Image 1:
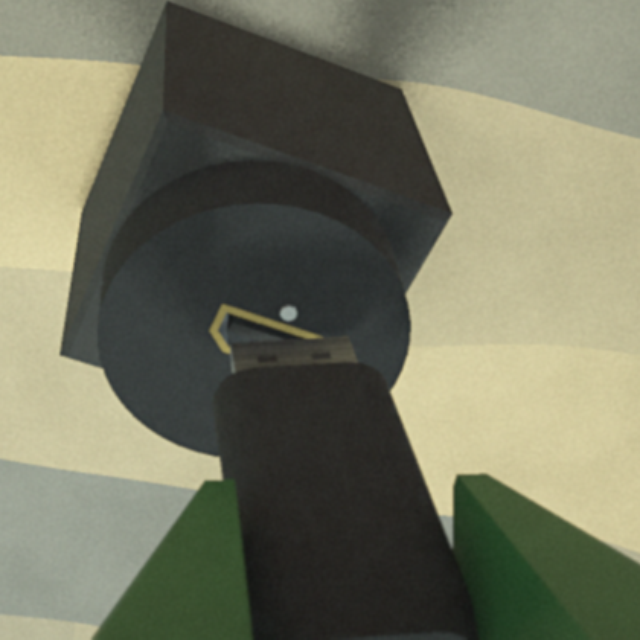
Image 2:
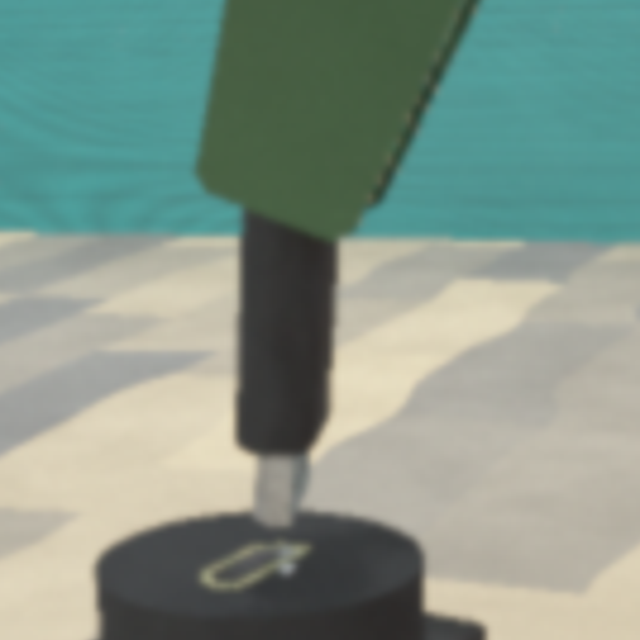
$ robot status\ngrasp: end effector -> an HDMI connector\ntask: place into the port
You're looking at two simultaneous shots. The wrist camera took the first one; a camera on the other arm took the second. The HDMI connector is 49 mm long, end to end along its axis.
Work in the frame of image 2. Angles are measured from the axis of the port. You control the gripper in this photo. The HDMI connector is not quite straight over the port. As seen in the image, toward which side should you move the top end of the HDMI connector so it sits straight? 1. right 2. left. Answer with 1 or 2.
2
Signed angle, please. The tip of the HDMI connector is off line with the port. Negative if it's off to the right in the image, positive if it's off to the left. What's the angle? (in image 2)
4°
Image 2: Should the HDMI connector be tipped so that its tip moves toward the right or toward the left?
Its tip should move toward the right.
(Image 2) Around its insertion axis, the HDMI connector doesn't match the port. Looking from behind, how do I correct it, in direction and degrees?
Clockwise by 23°
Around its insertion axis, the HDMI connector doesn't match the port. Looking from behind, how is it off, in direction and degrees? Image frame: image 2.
Counter-clockwise by 23°
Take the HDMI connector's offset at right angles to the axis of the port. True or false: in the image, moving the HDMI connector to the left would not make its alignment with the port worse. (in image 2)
True
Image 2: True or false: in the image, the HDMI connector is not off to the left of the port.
True
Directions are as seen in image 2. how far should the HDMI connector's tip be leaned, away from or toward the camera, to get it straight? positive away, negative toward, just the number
-4°
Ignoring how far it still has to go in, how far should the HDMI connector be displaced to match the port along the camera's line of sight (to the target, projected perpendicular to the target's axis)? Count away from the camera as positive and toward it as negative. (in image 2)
+2.3 mm
